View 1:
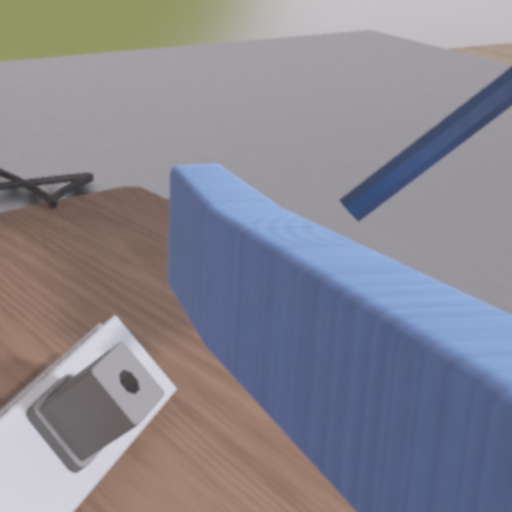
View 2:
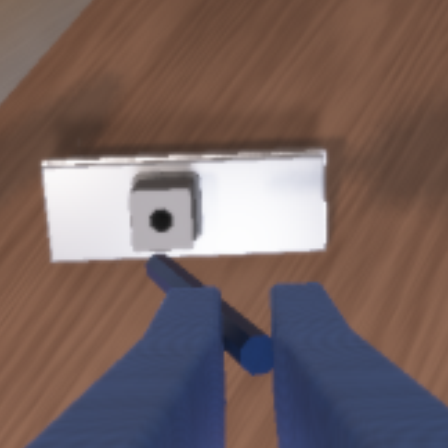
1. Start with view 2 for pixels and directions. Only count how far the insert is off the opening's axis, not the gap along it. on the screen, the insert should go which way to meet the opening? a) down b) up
a
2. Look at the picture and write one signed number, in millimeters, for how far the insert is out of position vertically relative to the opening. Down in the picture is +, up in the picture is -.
-2.9 mm
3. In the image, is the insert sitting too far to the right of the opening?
Yes
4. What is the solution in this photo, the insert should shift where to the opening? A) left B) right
A
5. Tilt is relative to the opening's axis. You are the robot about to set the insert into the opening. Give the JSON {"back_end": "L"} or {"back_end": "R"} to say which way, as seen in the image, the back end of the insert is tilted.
{"back_end": "R"}
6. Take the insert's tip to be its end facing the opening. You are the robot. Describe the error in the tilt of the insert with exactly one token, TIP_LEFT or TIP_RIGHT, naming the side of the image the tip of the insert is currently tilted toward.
TIP_LEFT
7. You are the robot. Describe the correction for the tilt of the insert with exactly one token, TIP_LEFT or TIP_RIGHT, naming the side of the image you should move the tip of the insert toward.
TIP_RIGHT
